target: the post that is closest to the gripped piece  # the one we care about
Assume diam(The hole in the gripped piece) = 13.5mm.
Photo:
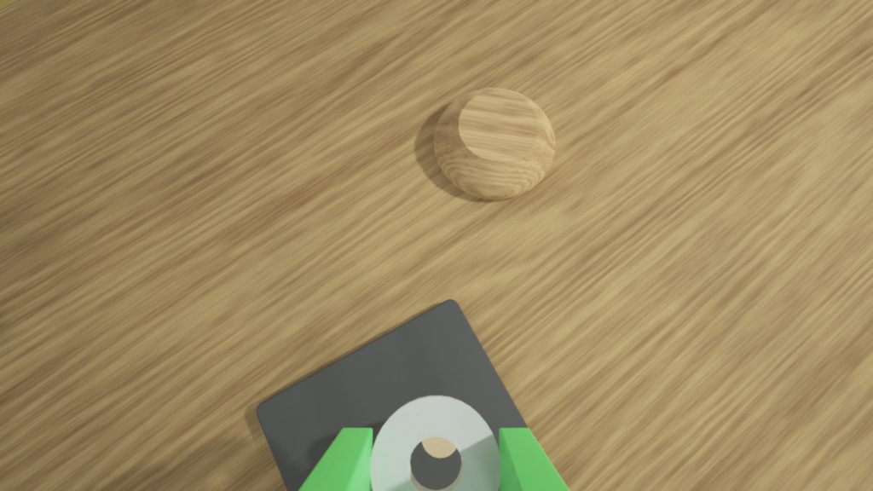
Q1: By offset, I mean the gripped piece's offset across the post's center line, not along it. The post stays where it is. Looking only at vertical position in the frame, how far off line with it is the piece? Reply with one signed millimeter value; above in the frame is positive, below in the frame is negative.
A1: -2.7 mm
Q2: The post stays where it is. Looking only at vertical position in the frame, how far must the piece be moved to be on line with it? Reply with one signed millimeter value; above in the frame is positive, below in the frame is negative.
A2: +2.7 mm
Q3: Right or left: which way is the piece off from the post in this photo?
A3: It's off to the left.
